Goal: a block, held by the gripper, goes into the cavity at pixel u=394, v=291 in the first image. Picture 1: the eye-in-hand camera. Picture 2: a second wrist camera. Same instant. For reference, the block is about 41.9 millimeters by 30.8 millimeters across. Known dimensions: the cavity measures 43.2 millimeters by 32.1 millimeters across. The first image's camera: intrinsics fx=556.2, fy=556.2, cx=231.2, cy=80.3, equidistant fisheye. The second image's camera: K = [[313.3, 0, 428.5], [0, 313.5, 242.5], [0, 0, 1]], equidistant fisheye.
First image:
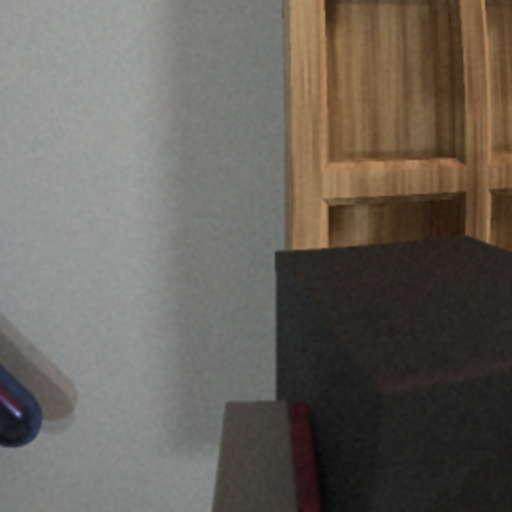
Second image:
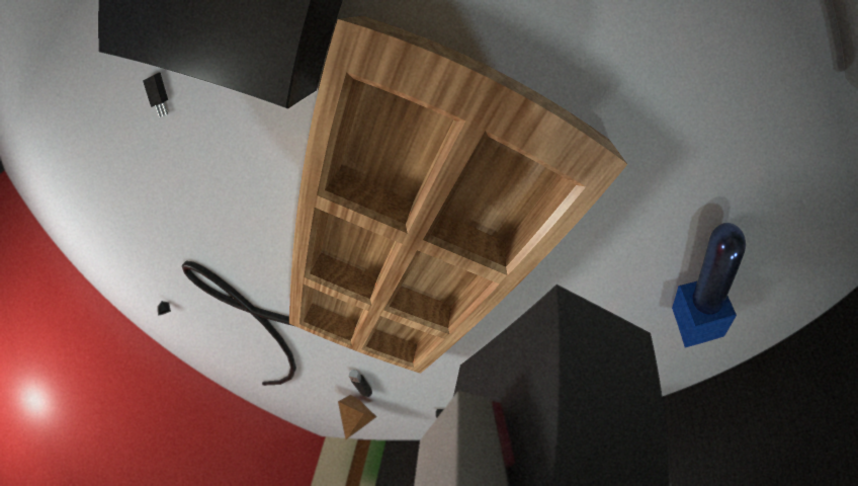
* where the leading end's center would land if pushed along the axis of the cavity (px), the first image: (326, 291)
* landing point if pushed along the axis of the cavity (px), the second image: (538, 237)
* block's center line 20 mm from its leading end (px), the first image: (417, 426)
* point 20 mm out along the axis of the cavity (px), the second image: (499, 258)
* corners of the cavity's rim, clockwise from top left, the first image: (329, 206), (458, 199), (449, 364), (326, 377)

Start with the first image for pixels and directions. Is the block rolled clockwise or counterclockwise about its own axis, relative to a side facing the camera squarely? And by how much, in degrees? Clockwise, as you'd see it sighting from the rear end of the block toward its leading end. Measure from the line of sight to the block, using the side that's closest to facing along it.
35 degrees clockwise
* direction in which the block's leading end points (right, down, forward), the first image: [-0.08, 0.08, 0.99]
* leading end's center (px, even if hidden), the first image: (370, 368)
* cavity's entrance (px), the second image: (499, 214)
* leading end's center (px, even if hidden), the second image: (549, 352)
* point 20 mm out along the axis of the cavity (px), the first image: (420, 318)

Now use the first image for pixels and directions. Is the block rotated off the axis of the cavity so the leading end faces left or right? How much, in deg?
5 degrees left
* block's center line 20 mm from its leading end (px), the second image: (546, 427)

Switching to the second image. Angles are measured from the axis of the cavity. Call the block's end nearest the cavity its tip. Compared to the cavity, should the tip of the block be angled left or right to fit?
Left.

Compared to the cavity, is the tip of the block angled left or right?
Right.
